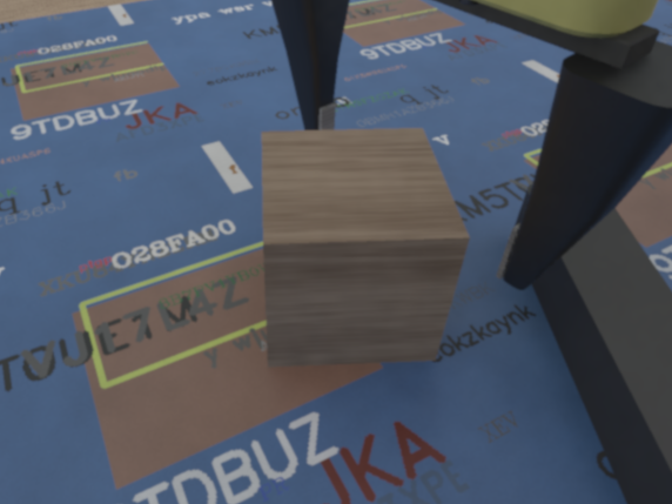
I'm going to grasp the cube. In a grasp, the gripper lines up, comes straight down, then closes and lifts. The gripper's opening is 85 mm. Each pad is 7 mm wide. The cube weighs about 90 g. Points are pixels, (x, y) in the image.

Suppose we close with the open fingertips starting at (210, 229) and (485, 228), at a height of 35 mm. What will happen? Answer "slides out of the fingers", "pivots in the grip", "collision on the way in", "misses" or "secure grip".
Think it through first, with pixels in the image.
Way in: clear.
The fingers overlap it by 18 mm from their tips.
Width at the pads: 52 mm
Once gripped, the pads press on it head-on.
Weight: about 90 g
Center of mass: (347, 244), 2 mm horizontally from the middle of where it's gripped
The pads can hold that.
Answer: secure grip
